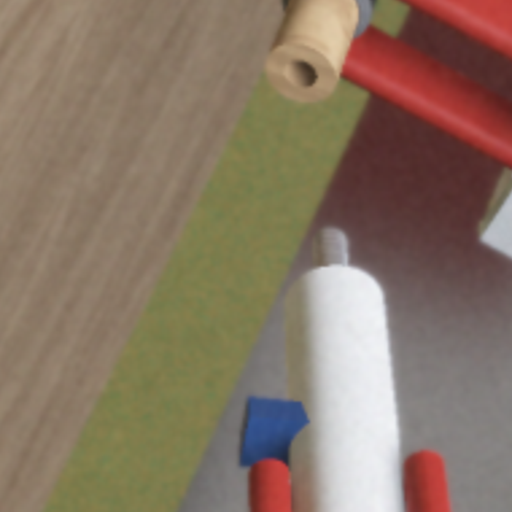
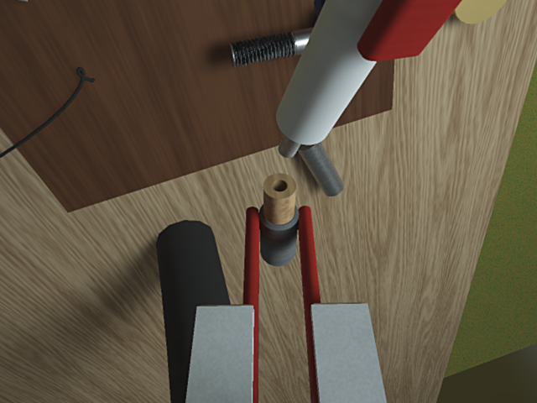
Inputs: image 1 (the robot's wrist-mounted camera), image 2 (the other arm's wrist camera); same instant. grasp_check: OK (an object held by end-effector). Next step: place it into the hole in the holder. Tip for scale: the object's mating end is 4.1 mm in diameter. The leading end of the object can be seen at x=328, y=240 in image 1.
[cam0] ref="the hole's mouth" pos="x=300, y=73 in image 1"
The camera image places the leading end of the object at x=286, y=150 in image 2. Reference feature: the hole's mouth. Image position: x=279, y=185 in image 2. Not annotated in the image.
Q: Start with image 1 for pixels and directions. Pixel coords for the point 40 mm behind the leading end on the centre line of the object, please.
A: x=346, y=487

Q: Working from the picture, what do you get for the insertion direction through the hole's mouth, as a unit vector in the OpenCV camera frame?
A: [0.24, -0.82, 0.52]

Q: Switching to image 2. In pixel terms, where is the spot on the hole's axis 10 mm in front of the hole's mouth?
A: x=280, y=162

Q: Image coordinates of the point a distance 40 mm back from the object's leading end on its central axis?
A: x=364, y=9

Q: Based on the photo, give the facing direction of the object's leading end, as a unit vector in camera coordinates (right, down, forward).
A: [-0.24, 0.41, 0.88]

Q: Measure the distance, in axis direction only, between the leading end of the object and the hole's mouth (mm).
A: 25 mm

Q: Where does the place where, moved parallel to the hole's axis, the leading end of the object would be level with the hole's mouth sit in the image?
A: x=283, y=214

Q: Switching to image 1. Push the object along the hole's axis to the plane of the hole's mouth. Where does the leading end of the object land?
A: x=374, y=100

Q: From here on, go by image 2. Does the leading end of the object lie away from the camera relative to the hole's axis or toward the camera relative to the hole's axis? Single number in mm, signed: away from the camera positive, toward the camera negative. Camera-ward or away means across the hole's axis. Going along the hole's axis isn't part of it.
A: -10

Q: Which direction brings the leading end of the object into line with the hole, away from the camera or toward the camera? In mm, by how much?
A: Away, 10 mm

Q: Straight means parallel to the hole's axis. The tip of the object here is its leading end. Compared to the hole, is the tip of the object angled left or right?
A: Left.

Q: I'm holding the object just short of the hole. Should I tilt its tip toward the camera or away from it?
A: Toward the camera.

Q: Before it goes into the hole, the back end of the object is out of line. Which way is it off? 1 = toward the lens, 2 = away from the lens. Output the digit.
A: 1

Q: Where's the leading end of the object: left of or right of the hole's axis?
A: Right

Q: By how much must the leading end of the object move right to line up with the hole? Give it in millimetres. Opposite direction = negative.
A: -1

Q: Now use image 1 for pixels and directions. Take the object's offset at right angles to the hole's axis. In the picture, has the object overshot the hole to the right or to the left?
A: It has overshot to the right.

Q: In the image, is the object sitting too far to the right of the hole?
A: Yes
